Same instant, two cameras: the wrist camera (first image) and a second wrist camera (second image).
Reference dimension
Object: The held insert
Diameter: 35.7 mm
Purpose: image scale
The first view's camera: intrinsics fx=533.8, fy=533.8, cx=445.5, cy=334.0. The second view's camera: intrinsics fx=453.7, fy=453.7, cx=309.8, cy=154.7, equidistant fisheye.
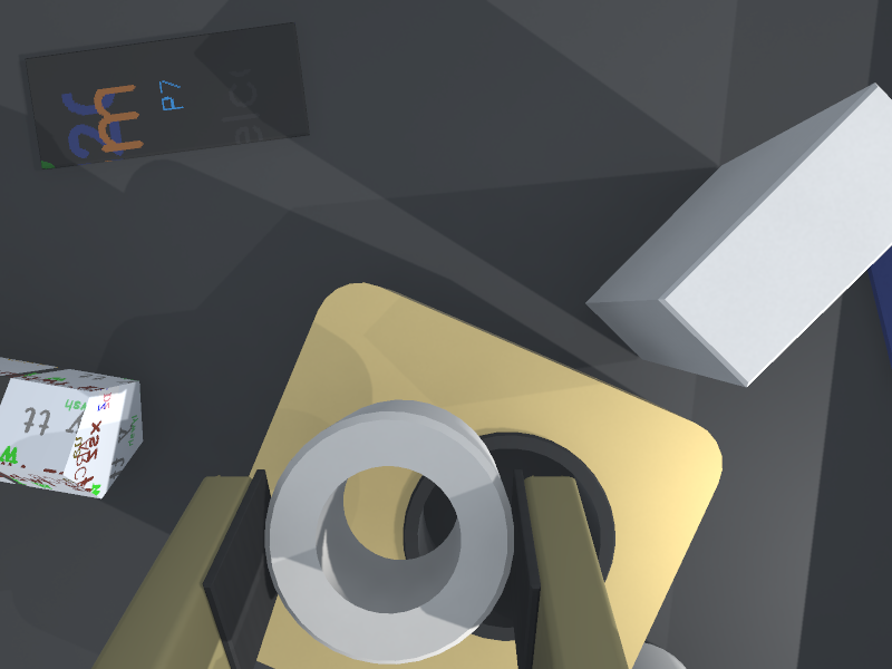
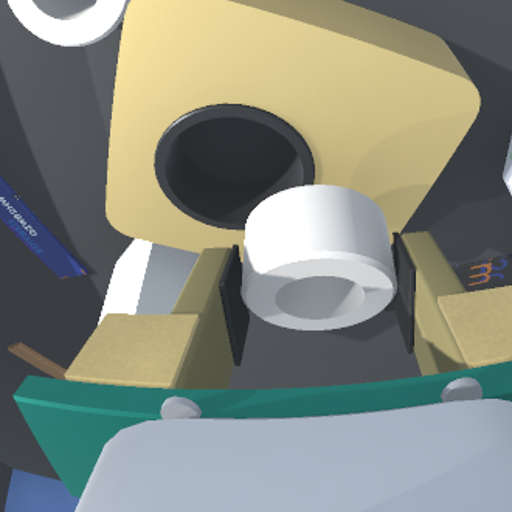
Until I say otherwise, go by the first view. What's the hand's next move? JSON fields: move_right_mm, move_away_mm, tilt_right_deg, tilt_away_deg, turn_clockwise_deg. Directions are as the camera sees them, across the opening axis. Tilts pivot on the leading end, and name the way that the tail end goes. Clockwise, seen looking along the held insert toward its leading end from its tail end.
{"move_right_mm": 20.0, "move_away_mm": 11.7, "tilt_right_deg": 0, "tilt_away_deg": 4, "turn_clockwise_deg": 0}
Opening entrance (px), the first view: [508, 538]
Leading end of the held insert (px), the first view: [401, 501]
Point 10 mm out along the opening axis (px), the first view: [514, 562]
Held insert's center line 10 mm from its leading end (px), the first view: [395, 518]
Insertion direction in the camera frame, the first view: [0.02, -0.05, 1.00]
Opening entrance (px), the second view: [233, 175]
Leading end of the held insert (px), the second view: [316, 233]
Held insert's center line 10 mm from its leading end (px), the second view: [318, 266]
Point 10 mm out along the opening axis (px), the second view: [229, 203]
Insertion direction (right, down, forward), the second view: [-0.04, -0.62, 0.79]
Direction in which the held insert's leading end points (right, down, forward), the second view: [-0.04, -0.68, 0.73]
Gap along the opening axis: 11.2 mm
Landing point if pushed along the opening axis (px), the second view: [314, 202]
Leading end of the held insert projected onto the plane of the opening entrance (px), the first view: [407, 480]
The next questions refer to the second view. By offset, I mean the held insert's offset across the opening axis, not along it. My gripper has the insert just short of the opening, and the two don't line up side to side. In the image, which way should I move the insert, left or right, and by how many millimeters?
Left, 21.5 mm
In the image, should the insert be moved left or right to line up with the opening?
Left
